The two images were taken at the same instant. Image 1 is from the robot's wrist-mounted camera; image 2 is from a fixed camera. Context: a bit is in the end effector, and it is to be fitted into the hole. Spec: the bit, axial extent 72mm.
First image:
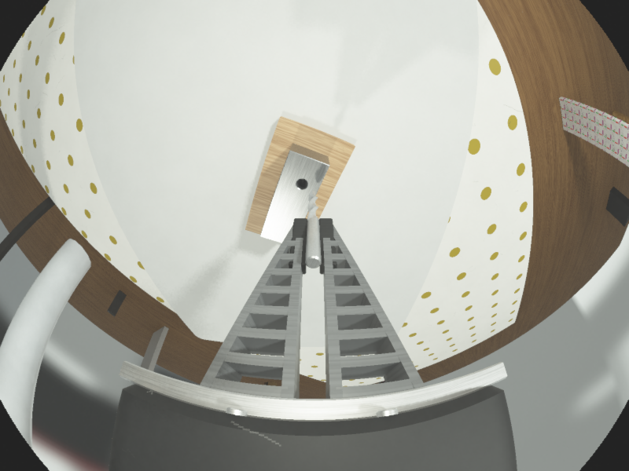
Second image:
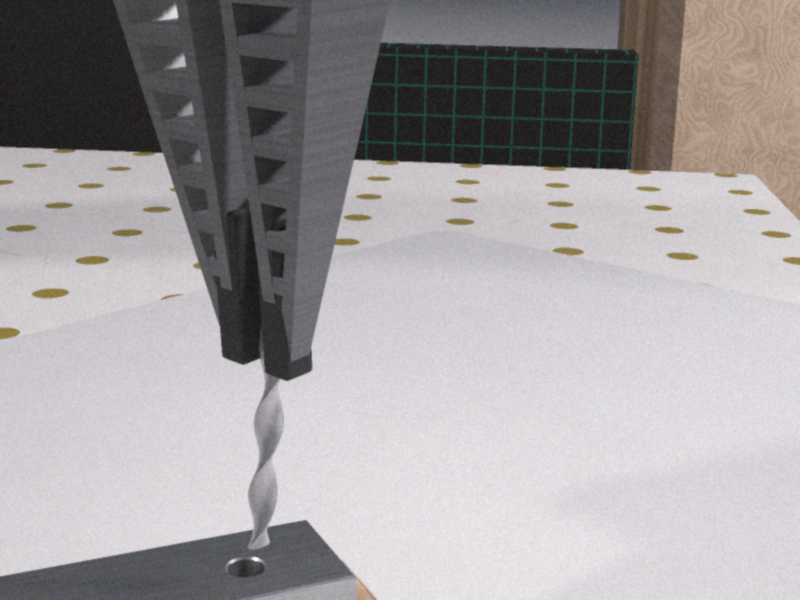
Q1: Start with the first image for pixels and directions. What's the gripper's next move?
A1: Swing the bit's rear end 6° away from the camera, pivoting on its leading end. Shift the bit 7.8 mm left and 2.5 mm towards the camera. Then slide it straight in.
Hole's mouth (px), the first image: (301, 184)
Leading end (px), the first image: (313, 194)
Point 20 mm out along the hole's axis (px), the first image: (300, 197)
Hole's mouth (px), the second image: (246, 566)
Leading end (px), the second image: (258, 544)
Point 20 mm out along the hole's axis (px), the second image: (244, 477)
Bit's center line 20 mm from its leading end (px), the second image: (266, 449)
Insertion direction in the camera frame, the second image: [-0.02, 0.96, 0.29]
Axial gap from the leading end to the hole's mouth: 9.0 mm
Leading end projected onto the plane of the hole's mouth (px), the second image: (259, 585)
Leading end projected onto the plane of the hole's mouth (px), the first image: (313, 188)
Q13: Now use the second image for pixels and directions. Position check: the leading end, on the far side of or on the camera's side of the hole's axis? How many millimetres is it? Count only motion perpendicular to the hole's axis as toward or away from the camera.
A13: 7.8 mm to the camera's side
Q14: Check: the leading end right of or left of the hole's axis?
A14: Right
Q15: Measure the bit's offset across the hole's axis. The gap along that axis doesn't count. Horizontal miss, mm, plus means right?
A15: 2.6 mm
